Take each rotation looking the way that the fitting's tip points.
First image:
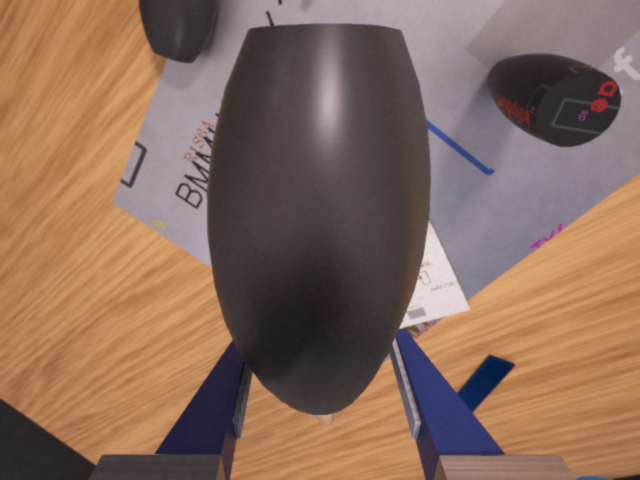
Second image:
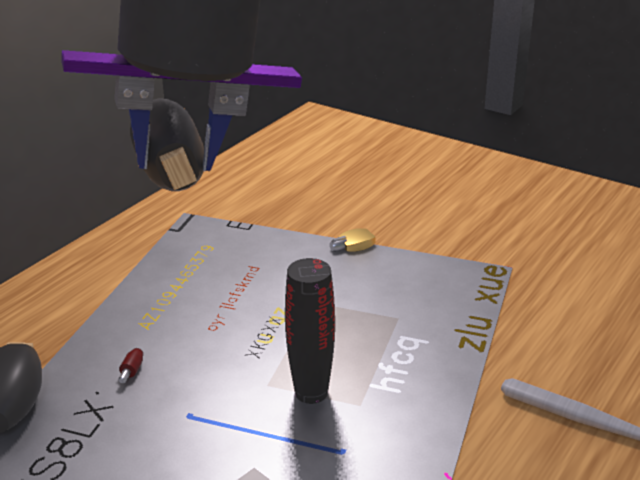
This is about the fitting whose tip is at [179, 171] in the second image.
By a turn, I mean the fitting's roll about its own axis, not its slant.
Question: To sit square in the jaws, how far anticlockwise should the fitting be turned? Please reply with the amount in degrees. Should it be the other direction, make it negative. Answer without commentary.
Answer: 27.2
